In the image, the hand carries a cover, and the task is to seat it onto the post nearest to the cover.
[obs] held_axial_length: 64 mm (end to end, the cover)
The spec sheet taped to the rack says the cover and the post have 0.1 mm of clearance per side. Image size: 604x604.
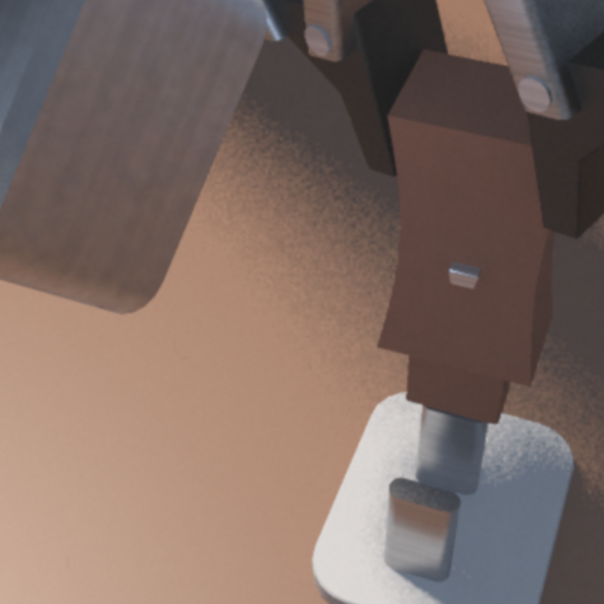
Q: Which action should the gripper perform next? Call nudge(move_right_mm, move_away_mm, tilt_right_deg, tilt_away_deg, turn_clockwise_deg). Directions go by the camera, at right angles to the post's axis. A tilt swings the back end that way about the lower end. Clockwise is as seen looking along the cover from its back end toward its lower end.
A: nudge(0.1, 0.0, 0, 0, 0)
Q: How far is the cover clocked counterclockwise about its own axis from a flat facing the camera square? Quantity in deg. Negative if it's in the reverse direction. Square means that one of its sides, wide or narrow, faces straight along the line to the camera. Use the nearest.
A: -9
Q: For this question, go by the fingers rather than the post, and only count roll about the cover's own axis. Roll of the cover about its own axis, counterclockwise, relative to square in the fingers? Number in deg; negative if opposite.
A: 25
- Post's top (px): (456, 407)
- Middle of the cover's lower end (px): (457, 395)
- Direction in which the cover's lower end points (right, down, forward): [0.00, 0.68, 0.73]
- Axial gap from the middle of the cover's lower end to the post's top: 3.3 mm
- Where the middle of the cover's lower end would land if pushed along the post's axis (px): (455, 407)
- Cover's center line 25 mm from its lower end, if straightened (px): (470, 298)
